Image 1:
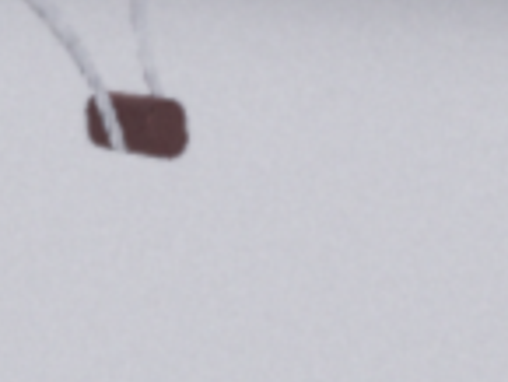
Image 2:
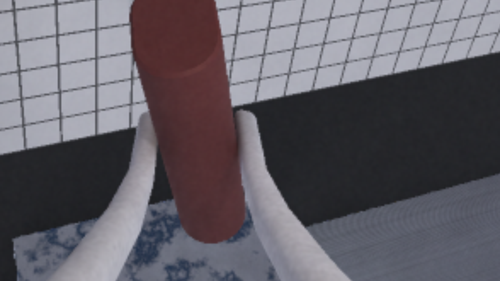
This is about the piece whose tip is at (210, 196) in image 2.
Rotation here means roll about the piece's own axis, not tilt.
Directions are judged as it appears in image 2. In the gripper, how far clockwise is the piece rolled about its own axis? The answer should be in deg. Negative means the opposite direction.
-7

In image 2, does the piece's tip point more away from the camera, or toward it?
Away
